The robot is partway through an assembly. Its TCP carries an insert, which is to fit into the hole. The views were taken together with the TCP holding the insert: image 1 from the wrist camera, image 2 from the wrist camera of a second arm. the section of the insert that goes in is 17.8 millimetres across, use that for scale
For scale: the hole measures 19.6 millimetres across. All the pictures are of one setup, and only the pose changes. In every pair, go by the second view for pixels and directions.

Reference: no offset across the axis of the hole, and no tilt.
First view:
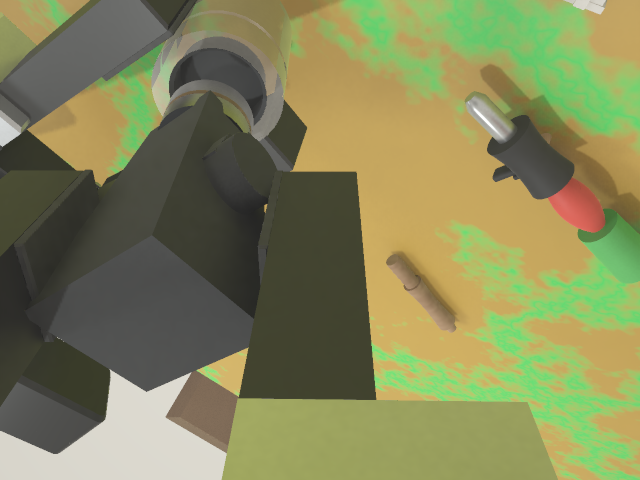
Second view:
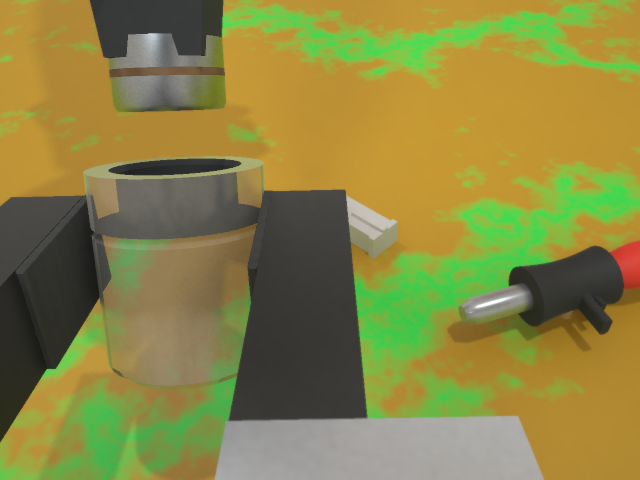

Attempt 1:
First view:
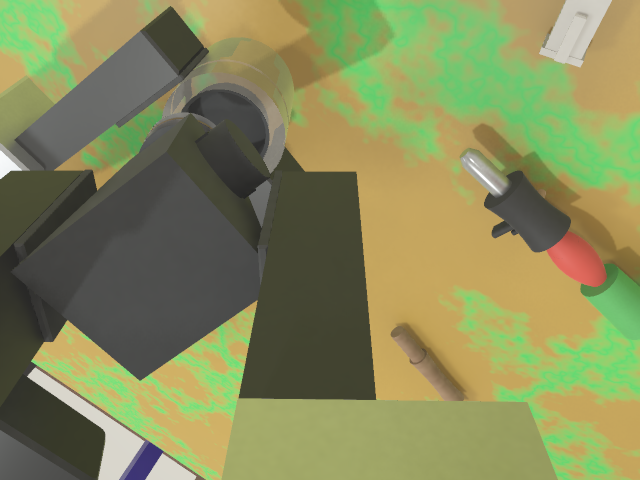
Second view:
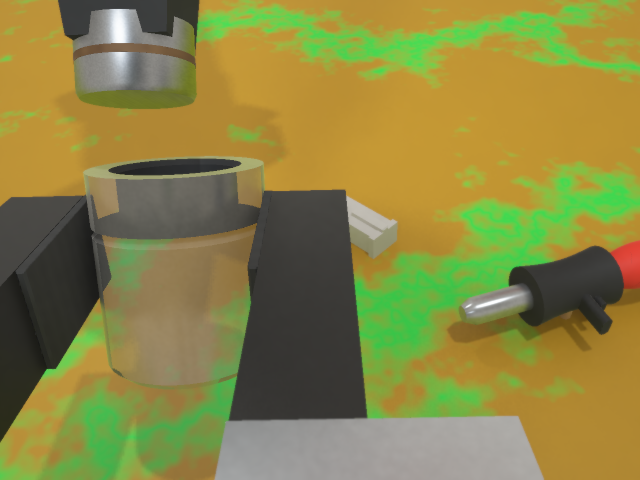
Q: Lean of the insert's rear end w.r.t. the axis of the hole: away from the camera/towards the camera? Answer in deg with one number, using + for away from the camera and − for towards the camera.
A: +10
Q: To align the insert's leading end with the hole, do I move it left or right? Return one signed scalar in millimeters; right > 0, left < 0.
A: +4.9
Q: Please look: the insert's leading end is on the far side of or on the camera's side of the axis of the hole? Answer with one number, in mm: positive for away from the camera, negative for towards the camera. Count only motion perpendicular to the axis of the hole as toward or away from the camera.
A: -3.5
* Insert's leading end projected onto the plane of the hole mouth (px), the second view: x=145, y=170
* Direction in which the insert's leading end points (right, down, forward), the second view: [0.03, 1.00, 0.07]

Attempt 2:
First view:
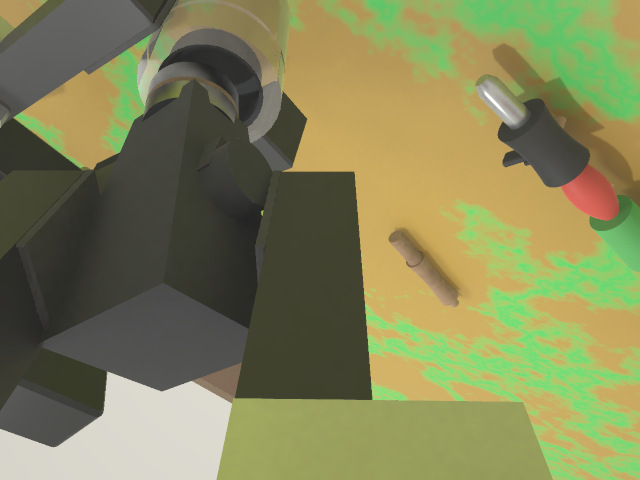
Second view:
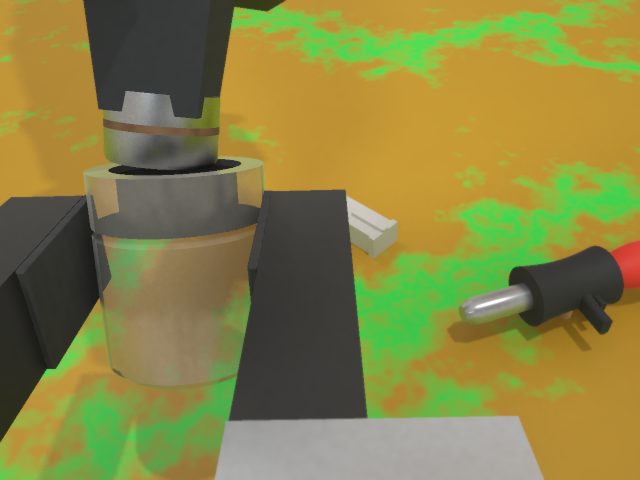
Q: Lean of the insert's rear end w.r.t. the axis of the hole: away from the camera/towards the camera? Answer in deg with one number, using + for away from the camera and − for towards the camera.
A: -2
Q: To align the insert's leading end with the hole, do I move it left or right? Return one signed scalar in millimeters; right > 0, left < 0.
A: +2.3
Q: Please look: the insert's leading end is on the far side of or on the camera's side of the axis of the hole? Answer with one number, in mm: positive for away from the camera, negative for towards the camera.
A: -1.8
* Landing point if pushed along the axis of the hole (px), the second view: x=162, y=168
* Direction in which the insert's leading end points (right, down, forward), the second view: [-0.09, 0.96, 0.26]
